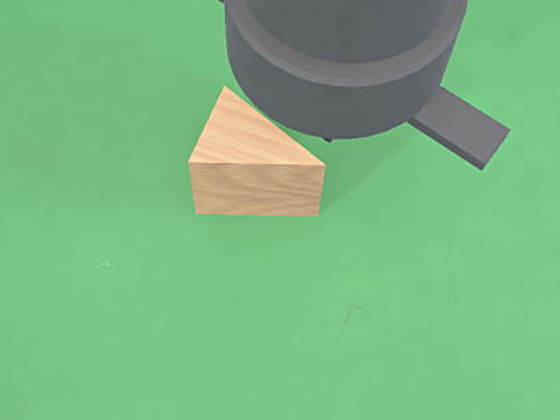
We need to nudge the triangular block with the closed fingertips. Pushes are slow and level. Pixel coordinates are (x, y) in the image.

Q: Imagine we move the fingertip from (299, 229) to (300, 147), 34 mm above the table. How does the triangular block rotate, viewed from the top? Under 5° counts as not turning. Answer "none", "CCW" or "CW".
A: CCW
